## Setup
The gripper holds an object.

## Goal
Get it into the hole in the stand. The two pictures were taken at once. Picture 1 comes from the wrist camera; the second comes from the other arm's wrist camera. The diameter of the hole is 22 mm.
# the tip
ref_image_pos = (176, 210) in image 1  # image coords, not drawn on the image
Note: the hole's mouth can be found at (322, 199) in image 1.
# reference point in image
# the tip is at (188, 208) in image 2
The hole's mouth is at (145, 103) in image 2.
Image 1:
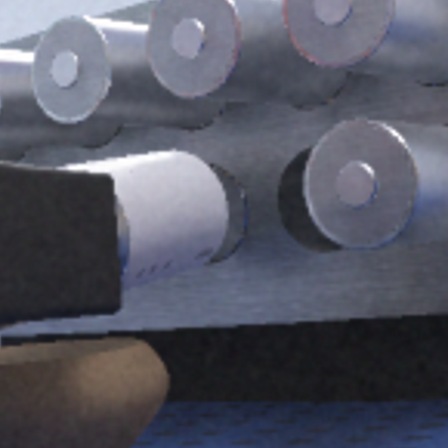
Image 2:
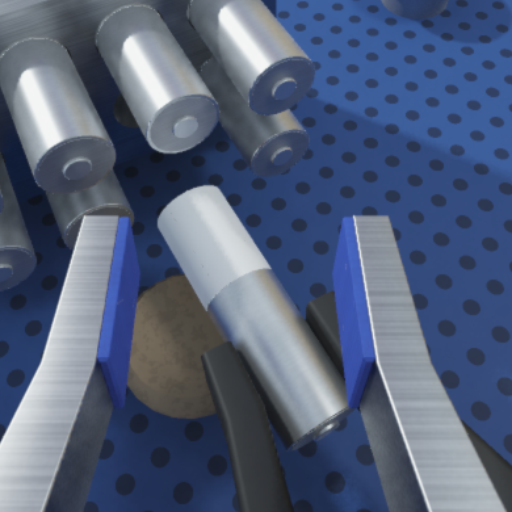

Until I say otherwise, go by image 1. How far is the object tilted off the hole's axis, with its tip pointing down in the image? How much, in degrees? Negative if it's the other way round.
-5
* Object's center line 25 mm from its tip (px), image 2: (231, 277)
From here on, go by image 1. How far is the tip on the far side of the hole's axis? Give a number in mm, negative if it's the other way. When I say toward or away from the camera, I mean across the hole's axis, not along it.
3.8
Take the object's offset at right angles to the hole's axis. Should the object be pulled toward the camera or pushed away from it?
pulled
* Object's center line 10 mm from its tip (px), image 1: (144, 218)
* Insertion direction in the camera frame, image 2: [-0.44, -0.69, 0.57]
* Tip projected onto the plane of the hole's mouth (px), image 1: (307, 203)
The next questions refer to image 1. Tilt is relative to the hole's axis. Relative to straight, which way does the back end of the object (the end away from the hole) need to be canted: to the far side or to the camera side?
Far side
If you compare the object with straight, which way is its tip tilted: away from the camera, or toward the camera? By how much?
Away from the camera, 4 degrees
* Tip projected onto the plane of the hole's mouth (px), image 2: (134, 108)
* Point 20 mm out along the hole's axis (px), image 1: (271, 201)
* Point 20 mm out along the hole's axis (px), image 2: (167, 143)
